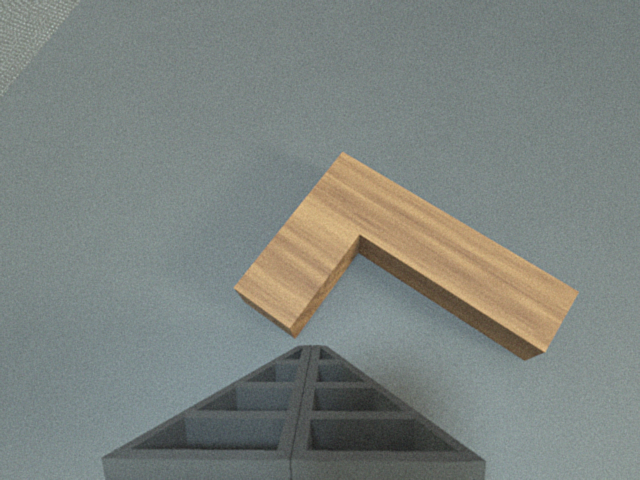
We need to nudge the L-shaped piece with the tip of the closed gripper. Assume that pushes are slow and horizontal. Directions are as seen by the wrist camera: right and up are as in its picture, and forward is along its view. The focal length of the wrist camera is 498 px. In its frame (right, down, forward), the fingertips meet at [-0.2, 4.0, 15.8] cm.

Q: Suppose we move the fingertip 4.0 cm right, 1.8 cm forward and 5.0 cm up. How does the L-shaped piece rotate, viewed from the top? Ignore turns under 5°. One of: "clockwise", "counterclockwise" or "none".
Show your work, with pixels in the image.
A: The push goes from [312, 365] to [425, 211].
In the image, it goes mostly up.
The center of mass is at [391, 257].
The push's line passes through the center of mass.
Pushing up, through the center of mass, slides it with almost no turn.
Answer: none

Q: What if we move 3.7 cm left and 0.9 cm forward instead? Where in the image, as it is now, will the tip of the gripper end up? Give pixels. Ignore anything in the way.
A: [202, 358]

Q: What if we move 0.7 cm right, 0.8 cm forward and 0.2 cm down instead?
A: [334, 364]

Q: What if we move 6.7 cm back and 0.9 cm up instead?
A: [307, 409]

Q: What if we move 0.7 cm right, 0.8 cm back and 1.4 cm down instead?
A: [337, 418]
